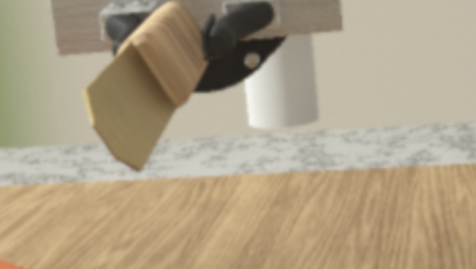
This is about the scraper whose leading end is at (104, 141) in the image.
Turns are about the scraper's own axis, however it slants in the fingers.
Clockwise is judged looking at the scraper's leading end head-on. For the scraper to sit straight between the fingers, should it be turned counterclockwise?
No
